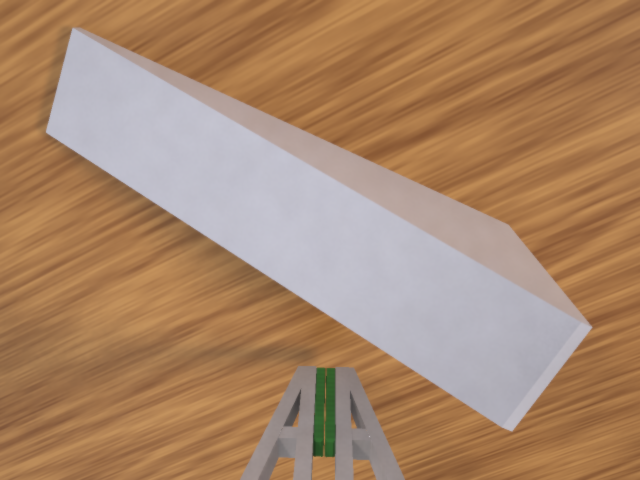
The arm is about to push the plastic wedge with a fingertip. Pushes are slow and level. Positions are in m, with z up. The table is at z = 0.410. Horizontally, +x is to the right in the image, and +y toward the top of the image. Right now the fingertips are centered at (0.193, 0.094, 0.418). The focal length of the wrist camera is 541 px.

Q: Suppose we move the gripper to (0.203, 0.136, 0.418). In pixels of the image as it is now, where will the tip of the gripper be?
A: (371, 207)

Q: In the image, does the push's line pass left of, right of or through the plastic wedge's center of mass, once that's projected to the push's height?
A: Right of it

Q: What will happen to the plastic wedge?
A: It slides, and turns counterclockwise by about 25° (seen from above).

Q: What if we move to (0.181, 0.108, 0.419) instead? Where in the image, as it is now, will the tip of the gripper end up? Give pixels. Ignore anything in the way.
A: (273, 326)
